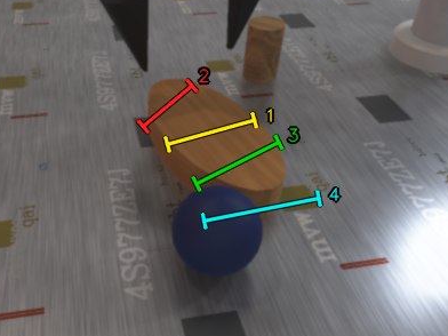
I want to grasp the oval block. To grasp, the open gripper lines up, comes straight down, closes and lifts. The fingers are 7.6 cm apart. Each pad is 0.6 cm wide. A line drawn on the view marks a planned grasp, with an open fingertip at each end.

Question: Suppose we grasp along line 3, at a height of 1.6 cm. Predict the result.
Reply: It's held firmly, and lifts cleanly.
